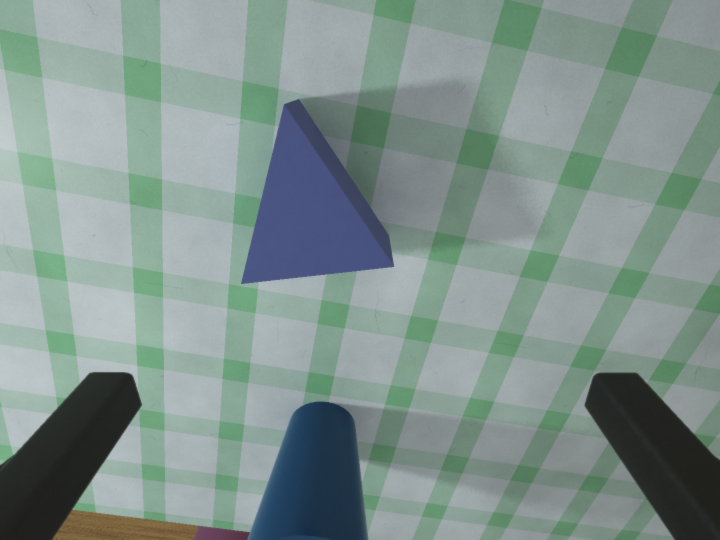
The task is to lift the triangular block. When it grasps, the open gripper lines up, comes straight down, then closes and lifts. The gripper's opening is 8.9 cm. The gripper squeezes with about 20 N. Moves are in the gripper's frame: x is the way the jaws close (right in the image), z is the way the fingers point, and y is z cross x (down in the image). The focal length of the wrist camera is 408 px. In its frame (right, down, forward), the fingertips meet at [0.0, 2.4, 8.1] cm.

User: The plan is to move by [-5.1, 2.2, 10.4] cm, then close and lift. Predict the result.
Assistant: A finger hits the triangular block on the way in.

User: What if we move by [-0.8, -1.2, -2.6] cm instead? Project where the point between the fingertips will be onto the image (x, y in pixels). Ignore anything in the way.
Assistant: [303, 456]

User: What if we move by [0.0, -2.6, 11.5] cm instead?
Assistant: [362, 155]

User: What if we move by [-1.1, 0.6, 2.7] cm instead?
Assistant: [322, 336]

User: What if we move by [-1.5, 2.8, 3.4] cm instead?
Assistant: [312, 385]

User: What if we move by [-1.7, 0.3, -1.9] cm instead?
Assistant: [257, 489]

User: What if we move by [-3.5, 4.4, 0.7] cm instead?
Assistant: [227, 501]
